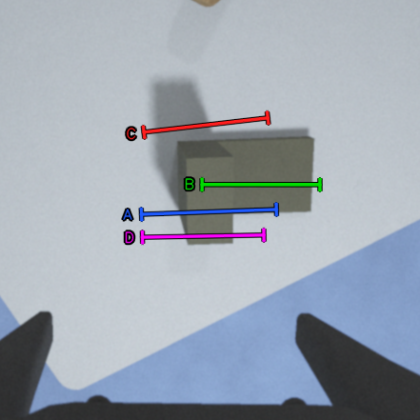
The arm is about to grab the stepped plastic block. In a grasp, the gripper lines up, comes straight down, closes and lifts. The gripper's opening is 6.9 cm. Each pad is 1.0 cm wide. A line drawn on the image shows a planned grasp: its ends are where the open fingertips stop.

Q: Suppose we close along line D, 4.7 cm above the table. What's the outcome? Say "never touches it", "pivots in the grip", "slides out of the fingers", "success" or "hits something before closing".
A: success
